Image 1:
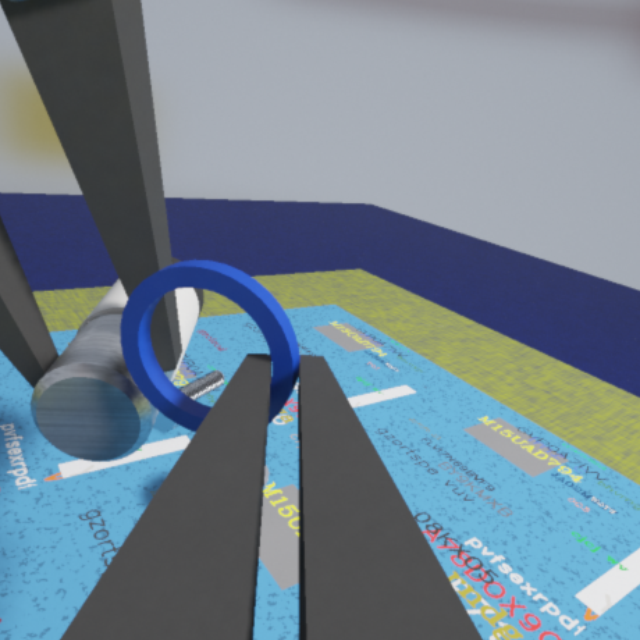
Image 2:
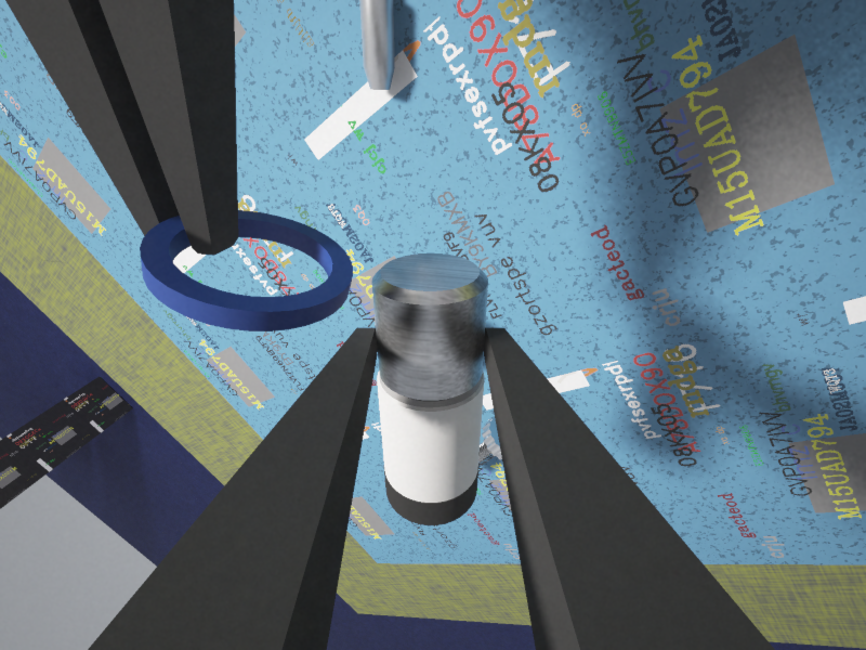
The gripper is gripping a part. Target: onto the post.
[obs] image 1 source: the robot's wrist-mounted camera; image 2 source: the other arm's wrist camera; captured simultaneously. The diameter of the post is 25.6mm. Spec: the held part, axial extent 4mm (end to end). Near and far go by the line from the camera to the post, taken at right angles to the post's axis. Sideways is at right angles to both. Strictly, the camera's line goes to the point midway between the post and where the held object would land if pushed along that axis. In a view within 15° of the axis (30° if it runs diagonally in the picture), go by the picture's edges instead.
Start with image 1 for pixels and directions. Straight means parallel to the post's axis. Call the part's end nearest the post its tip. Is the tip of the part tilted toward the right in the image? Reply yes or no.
yes
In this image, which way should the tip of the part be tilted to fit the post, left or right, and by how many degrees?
Left, 17 degrees
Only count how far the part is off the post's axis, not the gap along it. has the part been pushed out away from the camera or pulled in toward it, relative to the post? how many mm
pulled in toward the camera, 31 mm
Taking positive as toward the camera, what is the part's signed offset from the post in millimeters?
+31 mm
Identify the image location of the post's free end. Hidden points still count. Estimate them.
(88, 420)
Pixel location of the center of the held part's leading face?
(213, 347)
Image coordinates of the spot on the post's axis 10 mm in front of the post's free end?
(70, 451)
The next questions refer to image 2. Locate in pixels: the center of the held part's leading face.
(255, 273)
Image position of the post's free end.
(430, 270)
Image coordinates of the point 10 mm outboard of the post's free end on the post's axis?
(429, 225)
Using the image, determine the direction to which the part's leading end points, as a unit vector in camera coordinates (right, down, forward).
[-0.29, 0.78, 0.56]
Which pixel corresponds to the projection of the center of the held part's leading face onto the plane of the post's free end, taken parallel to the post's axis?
(261, 299)
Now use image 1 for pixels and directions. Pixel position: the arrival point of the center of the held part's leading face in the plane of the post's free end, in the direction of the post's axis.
(216, 334)
